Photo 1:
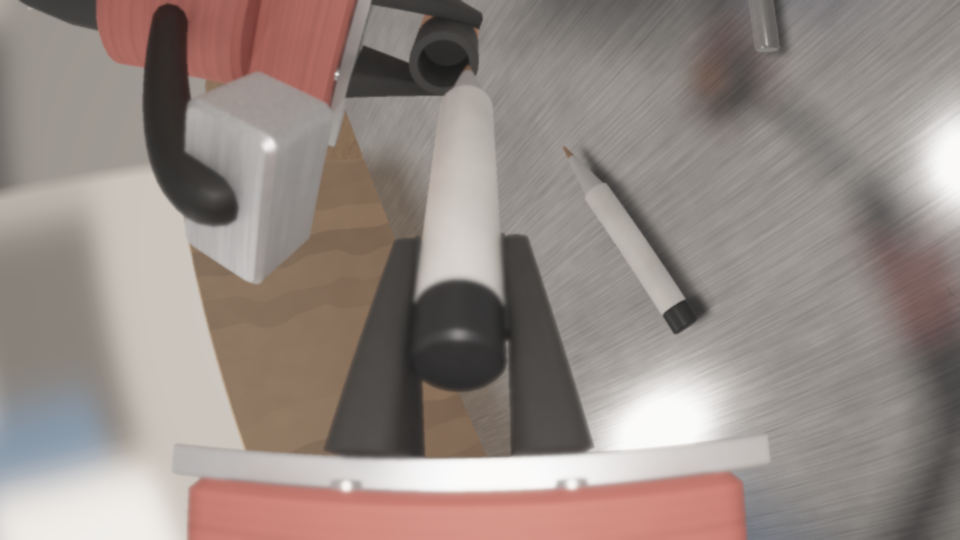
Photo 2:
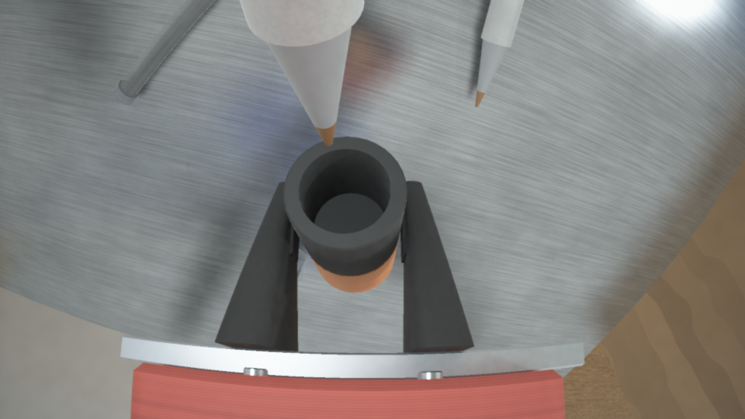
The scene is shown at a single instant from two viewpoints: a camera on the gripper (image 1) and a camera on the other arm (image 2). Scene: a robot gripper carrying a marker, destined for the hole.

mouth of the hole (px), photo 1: [443, 63]
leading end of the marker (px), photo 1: [468, 67]
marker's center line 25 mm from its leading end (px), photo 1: [467, 93]
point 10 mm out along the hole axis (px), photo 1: [442, 73]
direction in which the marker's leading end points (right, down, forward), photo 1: [-0.01, -0.67, 0.74]
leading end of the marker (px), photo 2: [328, 142]
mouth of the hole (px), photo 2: [344, 189]
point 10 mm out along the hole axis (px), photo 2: [341, 167]
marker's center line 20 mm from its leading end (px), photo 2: [318, 83]
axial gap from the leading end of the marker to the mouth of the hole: 4.6 mm
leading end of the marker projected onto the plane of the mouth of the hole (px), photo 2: [330, 153]
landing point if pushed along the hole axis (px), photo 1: [468, 63]

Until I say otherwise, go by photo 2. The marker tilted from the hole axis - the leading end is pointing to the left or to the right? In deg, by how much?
0°

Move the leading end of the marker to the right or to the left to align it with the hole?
right

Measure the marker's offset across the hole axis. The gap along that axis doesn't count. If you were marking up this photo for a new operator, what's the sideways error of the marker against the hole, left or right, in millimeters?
Left, 1.6 mm

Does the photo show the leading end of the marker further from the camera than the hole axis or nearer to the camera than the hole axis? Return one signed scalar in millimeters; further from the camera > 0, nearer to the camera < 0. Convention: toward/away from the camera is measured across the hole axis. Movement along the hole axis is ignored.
9.1

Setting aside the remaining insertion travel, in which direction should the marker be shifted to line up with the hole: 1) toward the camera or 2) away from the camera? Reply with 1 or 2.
1

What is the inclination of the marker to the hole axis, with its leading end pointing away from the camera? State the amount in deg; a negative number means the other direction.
0

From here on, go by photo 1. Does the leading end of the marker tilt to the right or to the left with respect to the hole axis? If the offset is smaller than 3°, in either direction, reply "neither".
neither
